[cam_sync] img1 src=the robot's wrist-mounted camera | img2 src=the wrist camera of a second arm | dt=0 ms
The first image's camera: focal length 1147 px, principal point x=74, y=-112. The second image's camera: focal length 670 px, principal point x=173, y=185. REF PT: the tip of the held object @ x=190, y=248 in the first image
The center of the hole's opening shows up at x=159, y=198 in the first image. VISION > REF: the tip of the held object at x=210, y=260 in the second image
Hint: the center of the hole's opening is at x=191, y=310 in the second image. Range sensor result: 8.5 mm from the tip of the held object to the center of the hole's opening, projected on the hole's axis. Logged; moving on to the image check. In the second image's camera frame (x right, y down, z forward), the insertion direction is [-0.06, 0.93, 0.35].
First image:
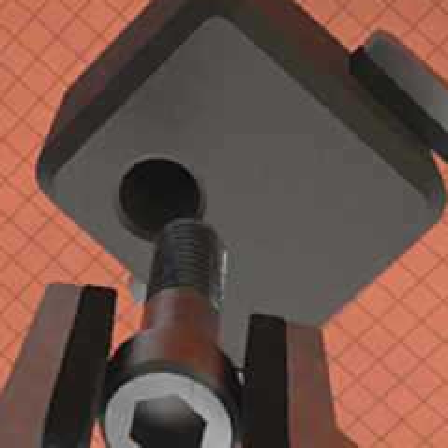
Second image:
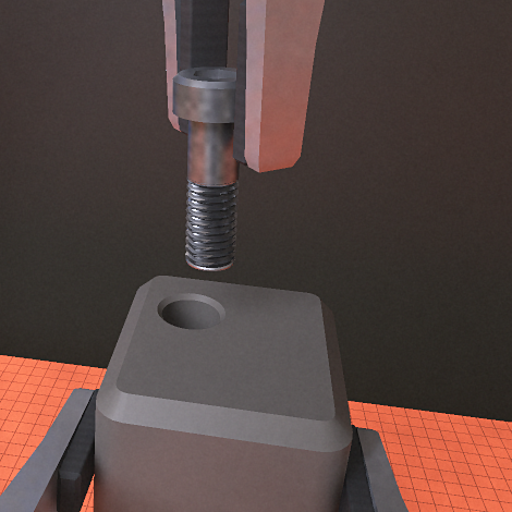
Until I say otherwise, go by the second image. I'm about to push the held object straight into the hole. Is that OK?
Not yet. Swing the held object's tail end 3 degrees to the right, pivoting on its tip. Move the held object 1.8 mm to the left and 2.6 mm further from the camera. Then guide it straight in.
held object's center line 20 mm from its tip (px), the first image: x=170, y=406
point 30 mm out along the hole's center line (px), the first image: x=130, y=403
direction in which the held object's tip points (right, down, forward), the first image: [0.16, -0.22, 0.96]
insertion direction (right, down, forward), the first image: [0.13, -0.18, 0.97]
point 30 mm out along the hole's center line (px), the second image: x=210, y=74
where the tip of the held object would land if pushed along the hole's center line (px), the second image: x=204, y=322
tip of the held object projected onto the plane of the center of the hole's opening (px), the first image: x=193, y=202
